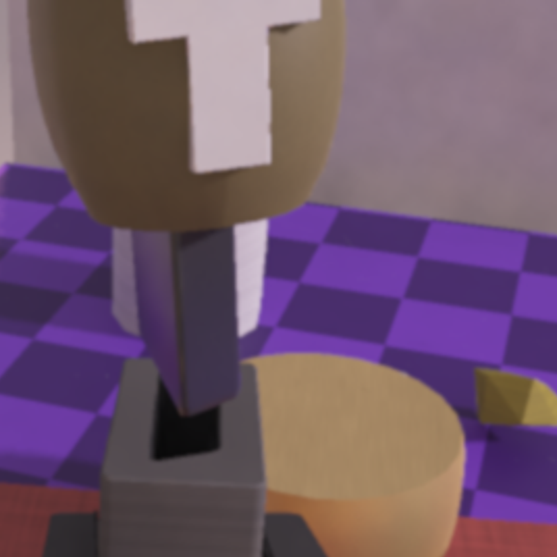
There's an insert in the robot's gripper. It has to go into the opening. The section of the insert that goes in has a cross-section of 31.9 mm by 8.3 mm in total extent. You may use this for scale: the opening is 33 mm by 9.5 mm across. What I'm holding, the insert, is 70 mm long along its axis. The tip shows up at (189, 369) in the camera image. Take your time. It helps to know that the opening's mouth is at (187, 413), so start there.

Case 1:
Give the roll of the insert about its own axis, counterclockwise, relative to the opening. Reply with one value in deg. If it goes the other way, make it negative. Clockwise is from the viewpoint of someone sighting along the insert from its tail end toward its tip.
+13
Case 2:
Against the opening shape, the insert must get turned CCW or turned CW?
CW
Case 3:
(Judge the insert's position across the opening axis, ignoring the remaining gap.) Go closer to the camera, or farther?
Farther.
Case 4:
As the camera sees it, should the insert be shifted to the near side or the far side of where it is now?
the far side
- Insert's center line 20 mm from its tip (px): (180, 216)
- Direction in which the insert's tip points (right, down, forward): [0.10, 0.89, 0.44]
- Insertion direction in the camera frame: [0.00, 0.89, 0.45]
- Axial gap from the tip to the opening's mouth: 9.2 mm
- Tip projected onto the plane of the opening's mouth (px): (185, 434)
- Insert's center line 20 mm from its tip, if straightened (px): (197, 215)
